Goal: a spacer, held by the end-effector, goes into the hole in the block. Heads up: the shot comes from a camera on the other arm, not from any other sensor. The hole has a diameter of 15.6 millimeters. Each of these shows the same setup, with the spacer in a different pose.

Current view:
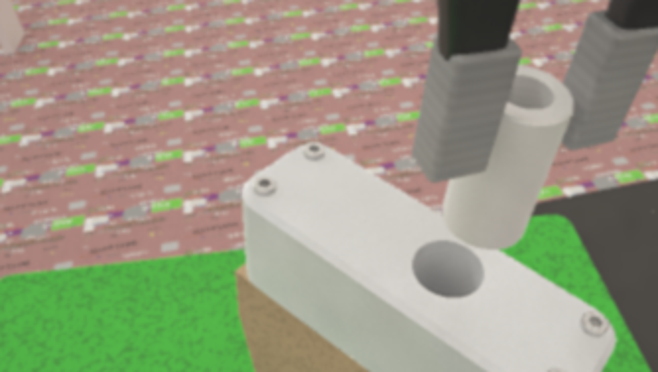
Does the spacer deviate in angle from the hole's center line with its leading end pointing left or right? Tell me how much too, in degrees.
0°
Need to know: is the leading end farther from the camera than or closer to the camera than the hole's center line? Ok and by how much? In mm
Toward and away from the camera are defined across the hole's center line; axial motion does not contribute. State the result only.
4 mm closer
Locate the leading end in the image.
(483, 217)
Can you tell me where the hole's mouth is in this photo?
(448, 268)

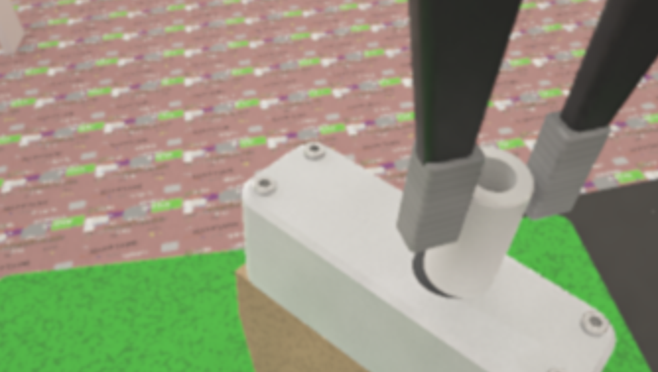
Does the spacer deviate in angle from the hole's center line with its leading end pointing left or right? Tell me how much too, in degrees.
1° left
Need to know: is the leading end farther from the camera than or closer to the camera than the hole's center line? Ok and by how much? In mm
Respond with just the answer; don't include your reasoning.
1 mm farther
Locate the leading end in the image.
(460, 266)
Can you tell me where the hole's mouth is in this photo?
(448, 268)

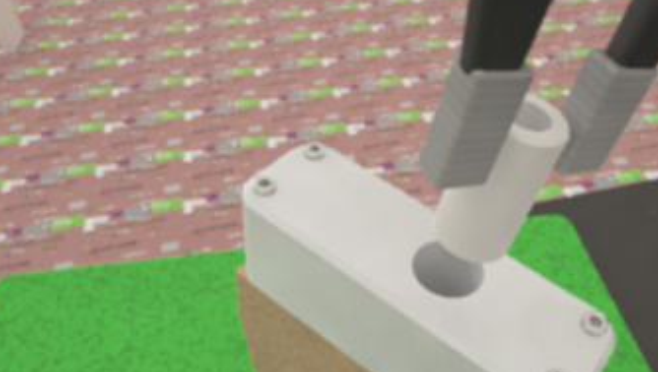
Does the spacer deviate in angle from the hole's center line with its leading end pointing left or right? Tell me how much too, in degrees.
6° left
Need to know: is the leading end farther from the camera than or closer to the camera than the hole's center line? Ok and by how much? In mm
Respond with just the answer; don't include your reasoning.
2 mm closer
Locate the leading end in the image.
(470, 232)
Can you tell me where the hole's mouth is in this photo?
(448, 268)

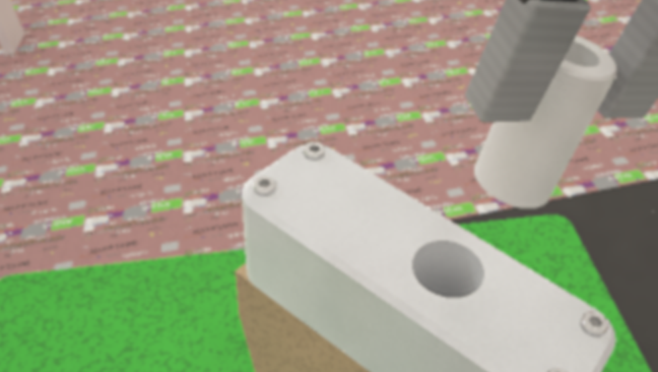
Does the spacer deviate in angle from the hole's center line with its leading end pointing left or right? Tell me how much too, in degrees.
5° left
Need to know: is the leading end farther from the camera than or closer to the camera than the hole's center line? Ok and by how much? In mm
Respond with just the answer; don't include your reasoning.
7 mm farther
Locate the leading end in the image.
(512, 180)
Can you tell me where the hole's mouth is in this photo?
(448, 268)
